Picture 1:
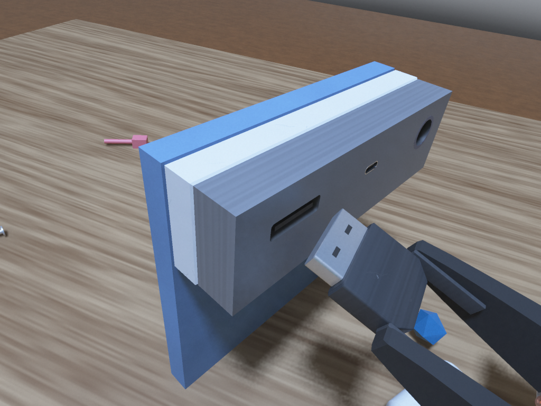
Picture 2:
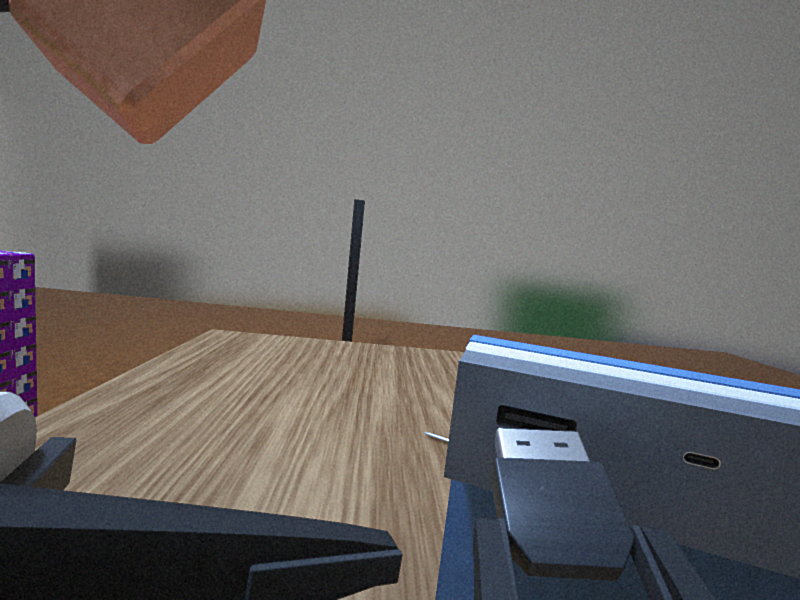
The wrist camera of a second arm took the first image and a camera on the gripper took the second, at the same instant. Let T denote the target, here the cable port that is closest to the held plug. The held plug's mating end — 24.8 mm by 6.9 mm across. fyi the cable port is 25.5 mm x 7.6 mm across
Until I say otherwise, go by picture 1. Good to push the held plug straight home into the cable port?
No. Swing the held plug's rear end 6 degrees toward the top of the picture and 30 degrees to the near side, pivoting on its leading end. Then guide it straight in.
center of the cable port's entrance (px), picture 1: [296, 217]
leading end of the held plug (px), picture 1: [324, 235]
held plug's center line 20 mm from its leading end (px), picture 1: [372, 273]
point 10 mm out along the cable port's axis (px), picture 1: [319, 232]
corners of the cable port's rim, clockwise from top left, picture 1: [271, 225], [321, 193], [317, 210], [269, 243]
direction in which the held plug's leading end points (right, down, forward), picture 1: [-0.78, -0.62, 0.01]
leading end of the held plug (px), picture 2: [535, 436]
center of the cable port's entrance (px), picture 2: [535, 422]
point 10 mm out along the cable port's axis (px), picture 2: [535, 435]
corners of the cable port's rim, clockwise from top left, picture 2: [498, 403], [577, 421], [573, 442], [495, 424]
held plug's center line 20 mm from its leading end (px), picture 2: [553, 499]
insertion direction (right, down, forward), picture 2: [0.32, -0.09, 0.94]
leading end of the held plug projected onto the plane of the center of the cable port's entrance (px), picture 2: [535, 422]
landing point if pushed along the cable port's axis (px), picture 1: [296, 216]
